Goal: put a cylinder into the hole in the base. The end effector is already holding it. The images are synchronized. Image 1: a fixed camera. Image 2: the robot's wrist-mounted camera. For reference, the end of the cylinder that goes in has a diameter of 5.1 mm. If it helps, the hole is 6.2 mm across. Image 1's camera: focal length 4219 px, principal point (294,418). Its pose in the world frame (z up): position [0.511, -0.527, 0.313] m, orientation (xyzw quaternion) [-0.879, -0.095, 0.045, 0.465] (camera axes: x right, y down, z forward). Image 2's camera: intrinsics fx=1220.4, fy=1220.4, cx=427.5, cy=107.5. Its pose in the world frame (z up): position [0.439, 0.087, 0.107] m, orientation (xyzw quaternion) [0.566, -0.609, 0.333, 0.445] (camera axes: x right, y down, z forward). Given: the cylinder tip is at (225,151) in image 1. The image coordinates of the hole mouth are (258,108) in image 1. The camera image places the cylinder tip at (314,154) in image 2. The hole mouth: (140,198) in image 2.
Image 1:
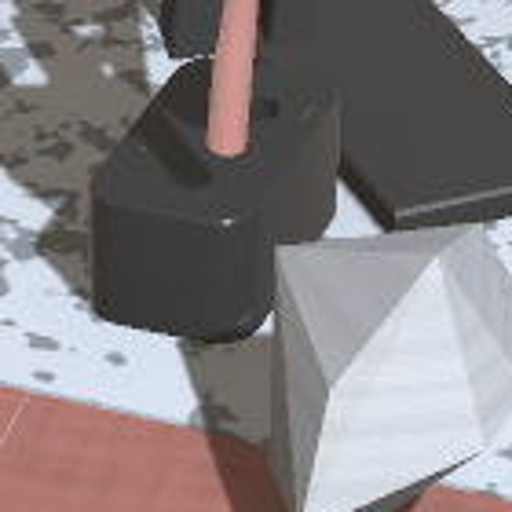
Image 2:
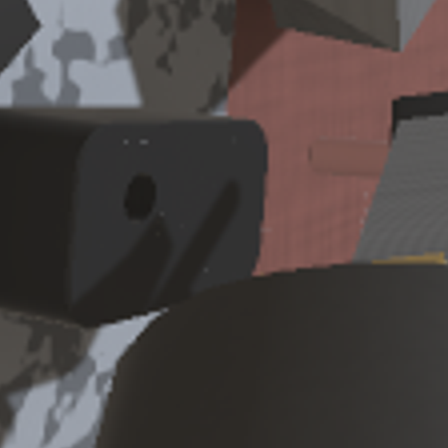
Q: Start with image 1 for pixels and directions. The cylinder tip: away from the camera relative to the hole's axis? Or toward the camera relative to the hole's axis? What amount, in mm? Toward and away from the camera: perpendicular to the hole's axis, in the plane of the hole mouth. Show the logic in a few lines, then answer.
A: Image 1: tip at (225,151), hole at (258,108)
Image 2: tip at (314,154), hole at (140,198)
Let g be the gap along the axis, d the offset away from image 1's camera, and s the offset to the right in image 1
s ≈ -4.4 mm
In image 1 it looks -5.7 mm out along the axis: 0.87 g + 0.5 d = -5.7
In image 2 it looks 22.1 mm out along the axis: 0.82 g - 0.5 d - 0.28 s = 22.1
Solving: g = 9.0 mm, d = -27.0 mm
Answer: 27.0 mm toward
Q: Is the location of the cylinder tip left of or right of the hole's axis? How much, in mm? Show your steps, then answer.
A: Tip at (225,151), hole at (258,108)
Gap along the axis ≈ 9.0 mm
Pushed straight in, it lands at (225,210)
Its miss has a component of 32.4 px left
Scale that way ≈ 7.36 px/mm
Offset = 32.4 / 7.36 = 4.4 mm
Answer: 4.4 mm left
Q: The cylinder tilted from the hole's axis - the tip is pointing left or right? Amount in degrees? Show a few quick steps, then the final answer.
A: Tip at (225,151)
20 mm back along its center line: (237,15)
If it were straight, that would be at (225,18)
The difference has a component of 11.6 px right
At about 7.73 px/mm, that's 11.6 / 7.73 = 1.5 mm
Its back end leans asin(1.5 / 20) = 4° that way, so its tip points left
Answer: 4° left
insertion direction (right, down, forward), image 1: [-0.01, 0.83, 0.56]
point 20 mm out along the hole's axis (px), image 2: (285,220)
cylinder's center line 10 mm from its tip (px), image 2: (378,159)
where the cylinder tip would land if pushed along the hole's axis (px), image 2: (258,147)
